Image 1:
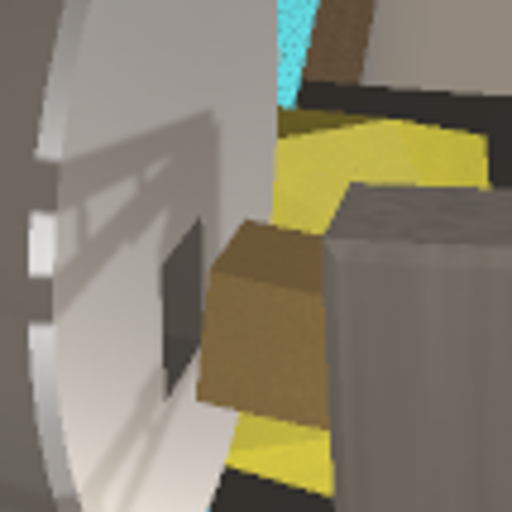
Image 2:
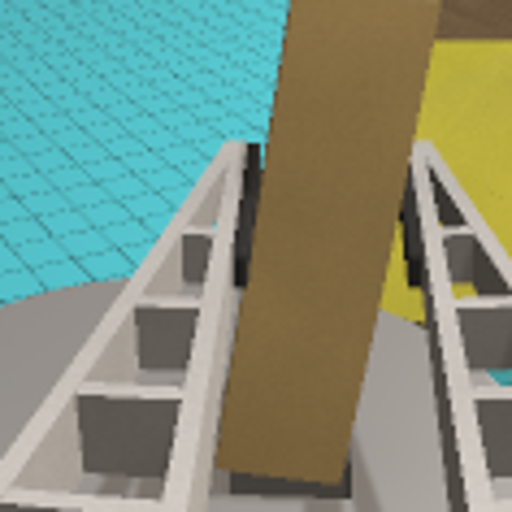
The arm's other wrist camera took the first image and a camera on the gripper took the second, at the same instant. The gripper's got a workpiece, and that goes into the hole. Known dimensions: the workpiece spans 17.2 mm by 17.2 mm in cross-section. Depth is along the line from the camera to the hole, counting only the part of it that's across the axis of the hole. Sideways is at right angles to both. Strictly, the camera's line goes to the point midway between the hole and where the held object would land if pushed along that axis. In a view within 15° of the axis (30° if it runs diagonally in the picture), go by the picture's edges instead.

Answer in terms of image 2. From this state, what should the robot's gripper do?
Tilt the workpiece's rear end 6.6° to the left, pivoting on its tip. Shift the workpiece 1.4 mm to the right and 1.9 mm away from the viewer. Then slide it straight in.
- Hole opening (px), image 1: (183, 305)
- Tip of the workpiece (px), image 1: (220, 307)
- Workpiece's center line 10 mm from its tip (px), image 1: (302, 326)
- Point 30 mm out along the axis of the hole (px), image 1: (429, 333)
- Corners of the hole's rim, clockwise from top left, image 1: (202, 213), (204, 340), (165, 403), (160, 266)
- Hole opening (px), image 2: (288, 458)
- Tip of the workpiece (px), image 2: (279, 440)
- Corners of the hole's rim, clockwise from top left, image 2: (229, 420), (349, 425), (351, 498), (221, 493)
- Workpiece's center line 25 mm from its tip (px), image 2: (305, 304)
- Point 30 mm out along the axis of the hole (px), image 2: (294, 296)
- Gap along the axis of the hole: 5.1 mm
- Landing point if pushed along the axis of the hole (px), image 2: (278, 466)
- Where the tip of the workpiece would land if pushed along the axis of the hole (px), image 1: (179, 302)
